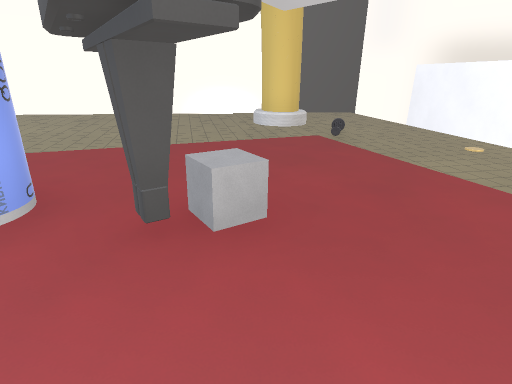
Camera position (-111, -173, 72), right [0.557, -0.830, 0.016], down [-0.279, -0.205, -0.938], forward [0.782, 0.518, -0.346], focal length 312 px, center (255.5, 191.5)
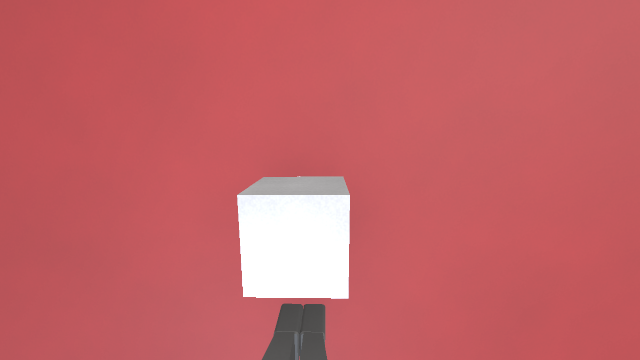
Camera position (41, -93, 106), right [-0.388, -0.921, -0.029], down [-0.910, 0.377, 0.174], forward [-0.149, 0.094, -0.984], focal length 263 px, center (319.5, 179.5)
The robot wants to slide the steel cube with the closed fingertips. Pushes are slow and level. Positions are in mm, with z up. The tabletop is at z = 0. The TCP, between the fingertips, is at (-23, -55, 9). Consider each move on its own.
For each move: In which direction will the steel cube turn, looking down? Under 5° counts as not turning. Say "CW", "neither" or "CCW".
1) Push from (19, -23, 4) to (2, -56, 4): CCW
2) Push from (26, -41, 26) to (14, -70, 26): neither
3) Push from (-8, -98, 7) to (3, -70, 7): CW
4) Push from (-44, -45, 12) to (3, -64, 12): neither
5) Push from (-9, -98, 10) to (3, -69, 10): CW
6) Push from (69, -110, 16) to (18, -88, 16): CW
